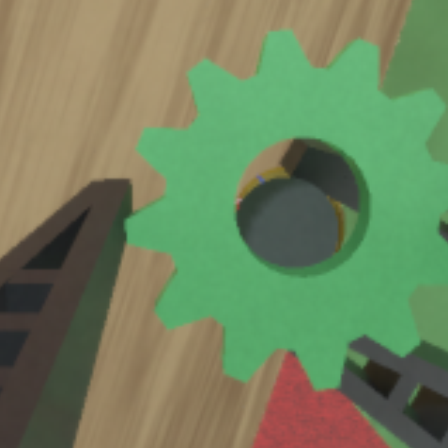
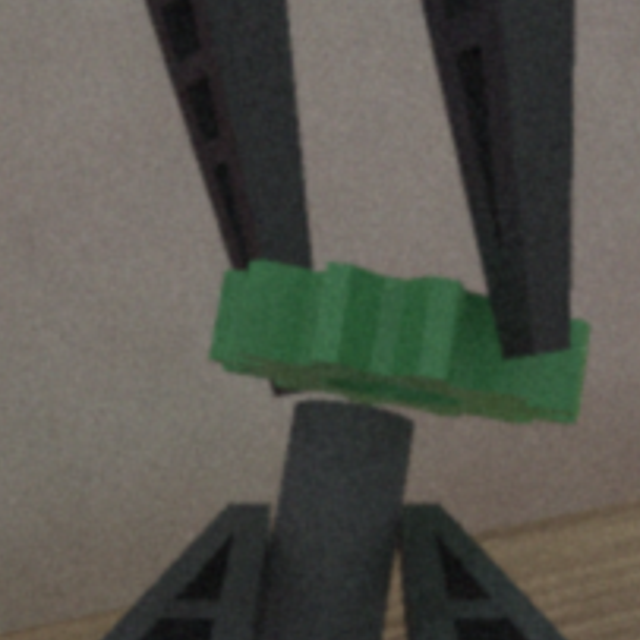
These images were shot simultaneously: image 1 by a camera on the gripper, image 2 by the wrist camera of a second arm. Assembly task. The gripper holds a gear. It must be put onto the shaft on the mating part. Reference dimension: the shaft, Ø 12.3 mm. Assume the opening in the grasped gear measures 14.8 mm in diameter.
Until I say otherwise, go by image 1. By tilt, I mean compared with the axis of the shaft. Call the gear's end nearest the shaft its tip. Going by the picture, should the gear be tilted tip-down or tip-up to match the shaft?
tip-down
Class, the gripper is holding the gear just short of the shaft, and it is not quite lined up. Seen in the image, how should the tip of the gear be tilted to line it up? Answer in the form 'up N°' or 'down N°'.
down 3°
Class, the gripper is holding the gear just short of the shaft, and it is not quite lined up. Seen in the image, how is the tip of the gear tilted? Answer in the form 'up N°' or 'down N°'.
up 3°
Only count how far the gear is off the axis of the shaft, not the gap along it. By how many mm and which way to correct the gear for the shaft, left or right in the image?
1 mm left
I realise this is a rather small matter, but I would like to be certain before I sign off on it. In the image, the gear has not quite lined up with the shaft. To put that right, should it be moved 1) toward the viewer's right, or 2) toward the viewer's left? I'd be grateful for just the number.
2
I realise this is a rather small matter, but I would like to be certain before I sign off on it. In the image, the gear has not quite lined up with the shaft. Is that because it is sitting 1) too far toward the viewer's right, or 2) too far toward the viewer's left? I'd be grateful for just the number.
1
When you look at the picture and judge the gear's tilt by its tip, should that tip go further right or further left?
The tip should go further right.
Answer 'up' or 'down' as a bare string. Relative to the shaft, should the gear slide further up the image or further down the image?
down
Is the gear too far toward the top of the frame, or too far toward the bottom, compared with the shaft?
Too far toward the top
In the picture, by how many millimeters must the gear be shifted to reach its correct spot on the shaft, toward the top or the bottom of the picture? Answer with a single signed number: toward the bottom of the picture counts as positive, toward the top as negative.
+3 mm
